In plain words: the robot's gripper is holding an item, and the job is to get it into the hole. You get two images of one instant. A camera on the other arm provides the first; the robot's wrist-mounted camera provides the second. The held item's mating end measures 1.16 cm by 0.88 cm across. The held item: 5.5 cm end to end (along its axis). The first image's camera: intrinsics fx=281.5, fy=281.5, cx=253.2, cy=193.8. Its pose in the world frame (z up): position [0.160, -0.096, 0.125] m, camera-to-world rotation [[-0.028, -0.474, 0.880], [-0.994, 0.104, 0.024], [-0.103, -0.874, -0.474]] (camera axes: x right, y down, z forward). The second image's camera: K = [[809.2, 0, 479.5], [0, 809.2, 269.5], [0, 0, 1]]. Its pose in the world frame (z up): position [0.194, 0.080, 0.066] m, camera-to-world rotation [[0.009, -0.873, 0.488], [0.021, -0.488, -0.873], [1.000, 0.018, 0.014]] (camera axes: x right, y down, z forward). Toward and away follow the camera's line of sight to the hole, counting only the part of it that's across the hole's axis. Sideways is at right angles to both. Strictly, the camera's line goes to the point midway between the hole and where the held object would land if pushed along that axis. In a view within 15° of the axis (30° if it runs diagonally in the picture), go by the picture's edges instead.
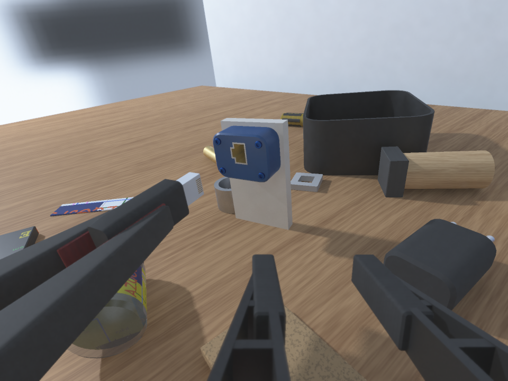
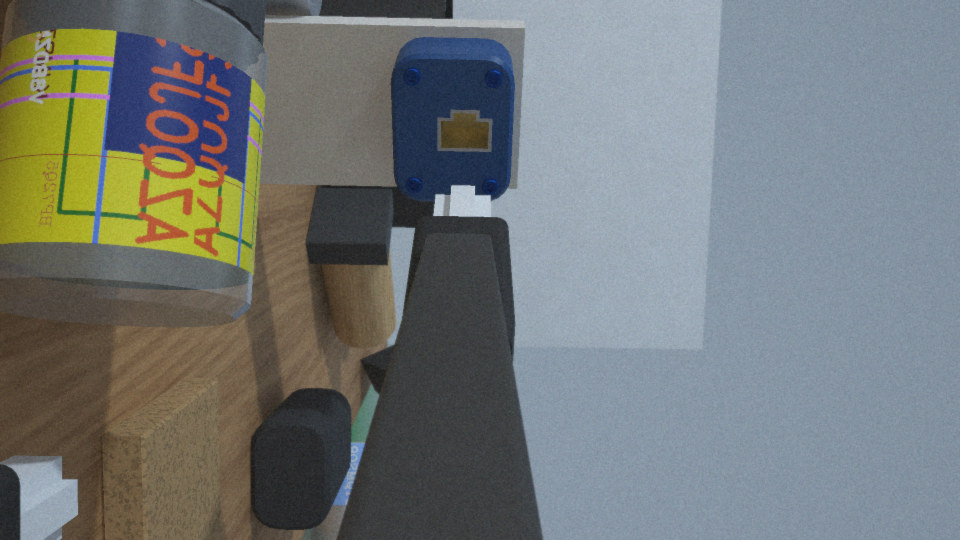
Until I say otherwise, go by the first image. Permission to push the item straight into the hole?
Yes. It's lined up and straight, so push it straight in.
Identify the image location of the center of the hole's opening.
(239, 153)
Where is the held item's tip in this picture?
(197, 182)
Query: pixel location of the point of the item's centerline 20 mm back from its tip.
(169, 201)
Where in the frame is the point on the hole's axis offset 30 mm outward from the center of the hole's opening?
(211, 173)
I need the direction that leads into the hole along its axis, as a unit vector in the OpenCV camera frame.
[0.48, -0.46, 0.75]
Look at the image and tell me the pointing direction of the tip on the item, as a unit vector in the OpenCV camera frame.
[0.48, -0.46, 0.75]
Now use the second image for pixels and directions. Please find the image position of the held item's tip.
(462, 208)
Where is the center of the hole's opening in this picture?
(464, 134)
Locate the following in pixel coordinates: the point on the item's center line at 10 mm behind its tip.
(462, 230)
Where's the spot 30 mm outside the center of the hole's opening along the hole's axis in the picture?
(463, 182)
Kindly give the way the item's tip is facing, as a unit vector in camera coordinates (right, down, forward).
[0.00, -0.51, 0.86]
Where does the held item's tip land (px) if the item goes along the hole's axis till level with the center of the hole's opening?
(465, 135)
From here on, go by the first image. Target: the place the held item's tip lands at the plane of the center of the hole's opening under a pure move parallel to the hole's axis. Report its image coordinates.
(240, 153)
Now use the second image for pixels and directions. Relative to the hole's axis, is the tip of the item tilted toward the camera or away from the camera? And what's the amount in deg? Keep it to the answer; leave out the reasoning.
0 degrees
